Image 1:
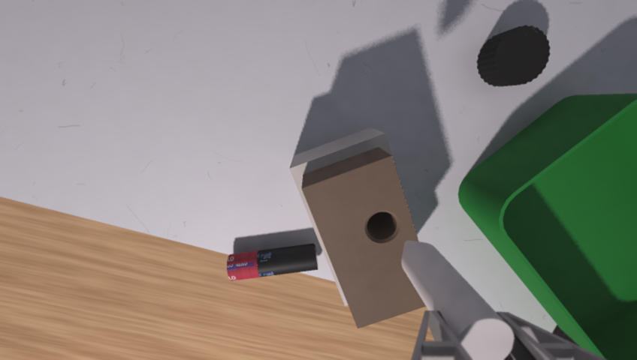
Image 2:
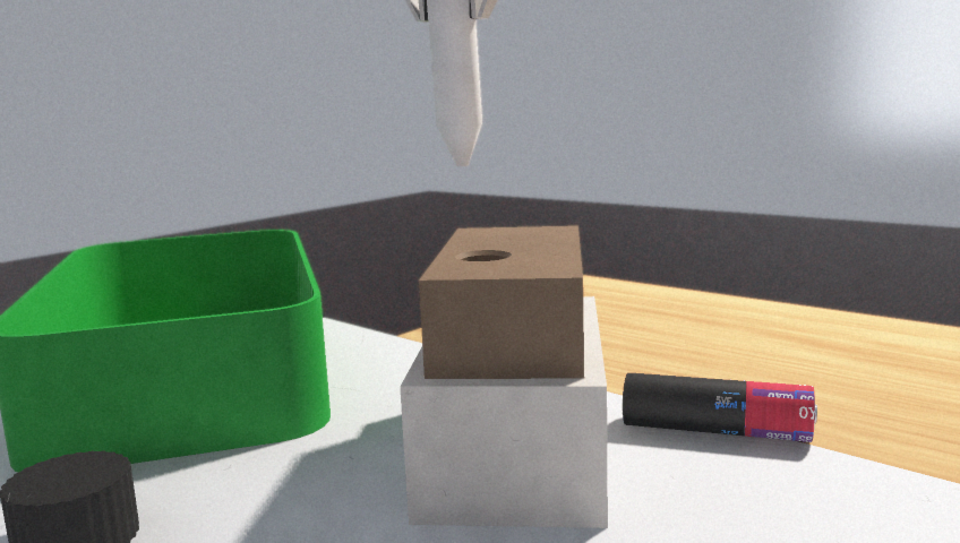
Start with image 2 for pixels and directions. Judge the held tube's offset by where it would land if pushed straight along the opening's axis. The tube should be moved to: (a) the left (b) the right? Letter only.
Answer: b

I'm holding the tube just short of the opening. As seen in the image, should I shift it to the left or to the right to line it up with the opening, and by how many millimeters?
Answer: To the right, 5.8 mm

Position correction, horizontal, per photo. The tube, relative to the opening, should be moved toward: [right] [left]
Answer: Right

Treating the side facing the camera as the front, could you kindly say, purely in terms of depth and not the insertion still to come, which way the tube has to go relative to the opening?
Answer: Toward the back

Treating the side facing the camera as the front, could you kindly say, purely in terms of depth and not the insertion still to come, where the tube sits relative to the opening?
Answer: In front of it

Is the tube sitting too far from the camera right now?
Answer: No

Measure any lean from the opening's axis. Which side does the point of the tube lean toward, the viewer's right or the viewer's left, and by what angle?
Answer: The viewer's right, 2°

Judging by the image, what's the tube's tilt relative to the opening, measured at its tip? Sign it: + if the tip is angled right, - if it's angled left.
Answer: 2°
